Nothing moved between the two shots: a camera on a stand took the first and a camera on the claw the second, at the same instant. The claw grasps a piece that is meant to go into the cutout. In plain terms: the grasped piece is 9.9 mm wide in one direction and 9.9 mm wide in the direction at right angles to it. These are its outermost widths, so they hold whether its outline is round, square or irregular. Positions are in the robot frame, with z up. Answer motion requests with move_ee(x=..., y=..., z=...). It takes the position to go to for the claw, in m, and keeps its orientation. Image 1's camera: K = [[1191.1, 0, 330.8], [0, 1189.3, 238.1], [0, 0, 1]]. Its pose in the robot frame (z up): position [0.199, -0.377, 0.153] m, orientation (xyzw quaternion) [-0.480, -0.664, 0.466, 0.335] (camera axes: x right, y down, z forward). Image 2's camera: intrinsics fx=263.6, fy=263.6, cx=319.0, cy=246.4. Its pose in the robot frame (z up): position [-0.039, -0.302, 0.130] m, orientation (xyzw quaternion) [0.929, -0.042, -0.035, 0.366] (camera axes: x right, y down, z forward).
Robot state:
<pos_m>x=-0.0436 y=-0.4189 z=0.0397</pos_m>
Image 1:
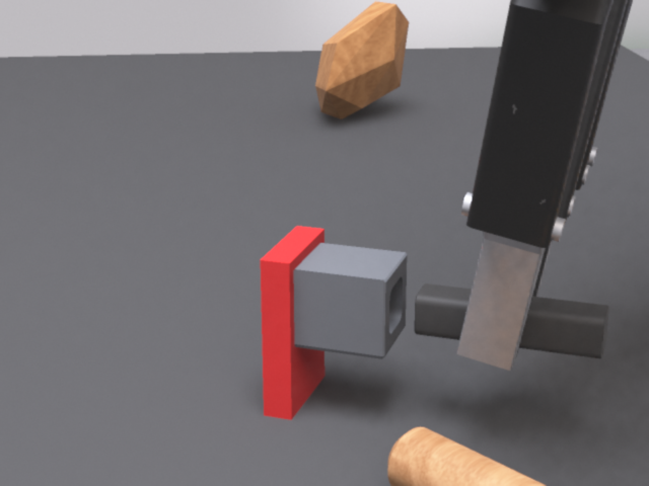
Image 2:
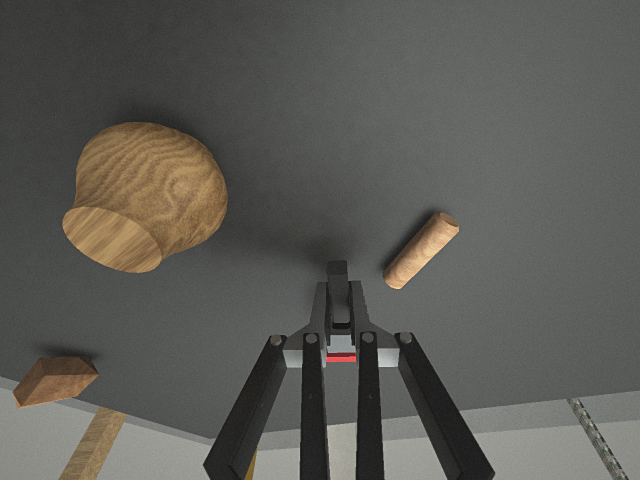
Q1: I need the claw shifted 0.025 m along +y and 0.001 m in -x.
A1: move_ee(x=-0.0446, y=-0.3939, z=0.0397)
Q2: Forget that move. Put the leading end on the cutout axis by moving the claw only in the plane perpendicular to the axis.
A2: move_ee(x=-0.0439, y=-0.4189, z=0.0397)
